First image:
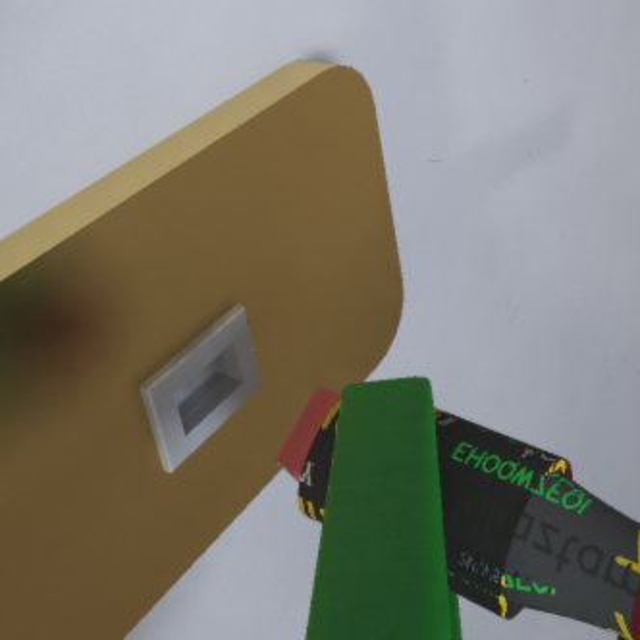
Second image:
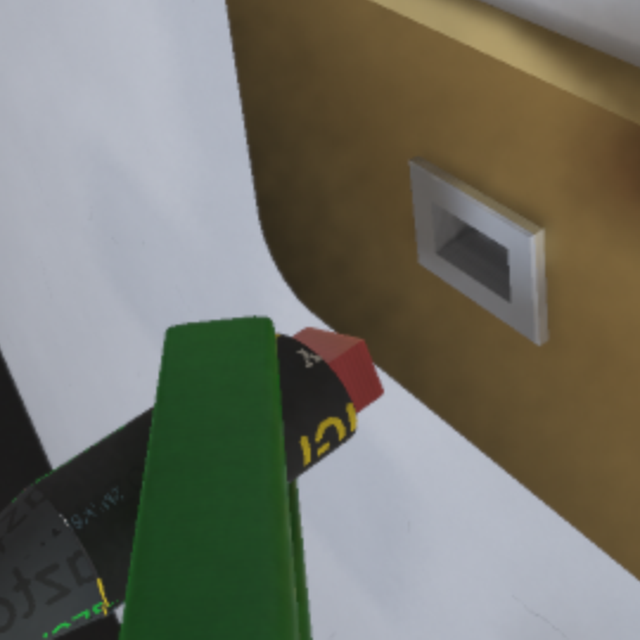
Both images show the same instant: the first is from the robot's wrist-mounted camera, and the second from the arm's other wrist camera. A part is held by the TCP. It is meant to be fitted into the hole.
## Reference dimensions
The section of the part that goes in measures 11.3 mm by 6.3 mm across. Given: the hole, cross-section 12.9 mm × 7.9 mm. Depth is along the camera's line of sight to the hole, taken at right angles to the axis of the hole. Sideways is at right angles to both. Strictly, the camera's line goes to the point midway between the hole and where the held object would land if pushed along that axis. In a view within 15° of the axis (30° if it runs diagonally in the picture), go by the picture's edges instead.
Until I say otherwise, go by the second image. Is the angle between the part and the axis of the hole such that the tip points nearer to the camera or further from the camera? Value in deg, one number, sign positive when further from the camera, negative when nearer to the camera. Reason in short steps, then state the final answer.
If it were straight, the part would be seen about 66° from end-on
It's seen about 65° from end-on
Its tail end leans 66 - 65 = 1° nearer to the camera, so its tip points further from the camera
So: 1
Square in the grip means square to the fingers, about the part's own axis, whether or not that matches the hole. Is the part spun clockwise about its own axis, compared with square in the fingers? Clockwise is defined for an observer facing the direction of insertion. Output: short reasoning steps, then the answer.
Across its tip, its midline runs from (336, 332) to (356, 382)
Square in the fingers, that would run from (343, 336) to (349, 378)
So it's rolled about 24° anticlockwise
So: no
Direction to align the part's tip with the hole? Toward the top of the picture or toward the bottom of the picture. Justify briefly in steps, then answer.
Tip at (346, 357), hole at (470, 251)
Gap along the axis ≈ 21.0 mm
Pushed straight in, it lands at (483, 272)
Its miss has a component of 24.8 px toward the bottom of the picture
Scale that way ≈ 8.85 px/mm
Offset = 24.8 / 8.85 = 2.8 mm
So: up
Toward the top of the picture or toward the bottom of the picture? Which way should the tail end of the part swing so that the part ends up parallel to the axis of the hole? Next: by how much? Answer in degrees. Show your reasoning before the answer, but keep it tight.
Tip at (346, 357)
30 mm back along its center line: (117, 513)
If it were straight, that would be at (111, 504)
The difference has a component of 10.7 px toward the bottom of the picture
At about 10.74 px/mm, that's 10.7 / 10.74 = 1.0 mm
Its tail end leans asin(1.0 / 30) = 2° that way, so its tip points toward the top of the picture
So: 2° up
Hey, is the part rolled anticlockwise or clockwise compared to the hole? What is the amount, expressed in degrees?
24° anticlockwise
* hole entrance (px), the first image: (210, 388)
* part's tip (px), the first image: (305, 432)
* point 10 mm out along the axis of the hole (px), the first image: (259, 408)
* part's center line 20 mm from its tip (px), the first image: (424, 485)
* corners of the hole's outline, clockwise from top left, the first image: (173, 394), (233, 341), (243, 382), (185, 436)
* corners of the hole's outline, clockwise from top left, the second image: (430, 200), (508, 248), (511, 304), (435, 253)
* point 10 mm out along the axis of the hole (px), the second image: (407, 289)
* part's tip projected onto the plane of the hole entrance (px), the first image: (197, 386)
